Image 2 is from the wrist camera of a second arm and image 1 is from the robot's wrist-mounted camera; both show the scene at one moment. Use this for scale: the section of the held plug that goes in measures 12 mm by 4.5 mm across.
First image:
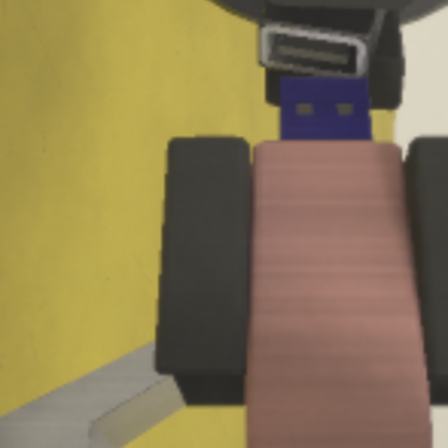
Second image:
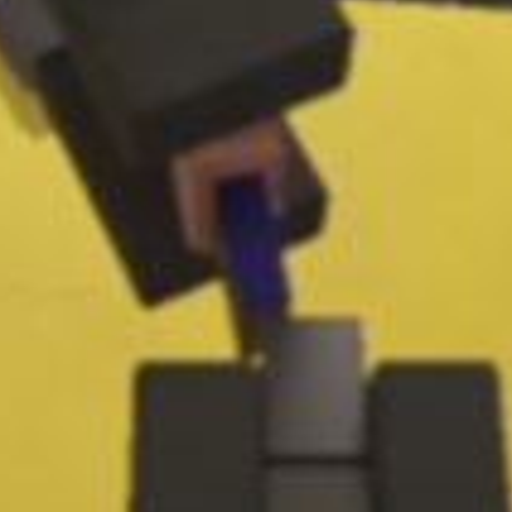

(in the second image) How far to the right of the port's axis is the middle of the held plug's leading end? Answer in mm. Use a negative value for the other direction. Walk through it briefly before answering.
Tip at (265, 331), port at (308, 368)
Gap along the axis ≈ 2.3 mm
Pushed straight in, it lands at (265, 354)
Its miss has a component of 43.0 px left
Scale that way ≈ 12.16 px/mm
Offset = 43.0 / 12.16 = 3.5 mm
=> -3.5
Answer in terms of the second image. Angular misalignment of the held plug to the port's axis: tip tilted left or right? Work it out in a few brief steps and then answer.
Tip at (265, 331)
10 mm back along its center line: (241, 225)
If it were straight, that would be at (263, 237)
The difference has a component of 22.2 px left
At about 11.56 px/mm, that's 22.2 / 11.56 = 1.9 mm
Its back end leans asin(1.9 / 10) = 11° that way, so its tip points right
=> Right
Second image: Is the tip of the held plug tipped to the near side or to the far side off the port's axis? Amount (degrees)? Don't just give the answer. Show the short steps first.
Tip at (265, 331)
10 mm back along its center line: (241, 225)
If it were straight, that would be at (263, 237)
The difference has a component of 17.3 px to the near side
At about 7.26 px/mm, that's 17.3 / 7.26 = 2.4 mm
Its back end leans asin(2.4 / 10) = 14° that way, so its tip points to the far side
=> Far side, 14°
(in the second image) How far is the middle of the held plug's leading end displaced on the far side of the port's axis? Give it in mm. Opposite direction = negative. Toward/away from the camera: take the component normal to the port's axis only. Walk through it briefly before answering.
The second image: tip at (265, 331), port at (308, 368)
The first image: tip at (322, 86), port at (311, 52)
Let g be the gap along the axis, d the offset away from the second image's camera, and s the offset to the right in the second image
s ≈ -3.5 mm
In the second image it looks 3.2 mm out along the axis: 0.83 g - 0.56 d - 0.01 s = 3.2
In the first image it looks 2.9 mm across the axis (right is positive): -0.98 d - 0.2 s = 2.9
Solving: g = 2.3 mm, d = -2.2 mm
=> -2.2
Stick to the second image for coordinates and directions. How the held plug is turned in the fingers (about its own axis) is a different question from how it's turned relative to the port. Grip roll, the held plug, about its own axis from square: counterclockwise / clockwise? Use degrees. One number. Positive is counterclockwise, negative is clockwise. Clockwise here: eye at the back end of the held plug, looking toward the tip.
0
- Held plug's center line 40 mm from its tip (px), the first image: (334, 373)
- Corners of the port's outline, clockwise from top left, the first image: (267, 30), (358, 44), (356, 74), (266, 60)
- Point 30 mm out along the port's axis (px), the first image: (257, 206)
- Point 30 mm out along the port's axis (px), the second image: (299, 108)
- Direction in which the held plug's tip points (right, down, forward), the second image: [0.20, 0.84, -0.50]
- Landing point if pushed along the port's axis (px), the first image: (325, 76)
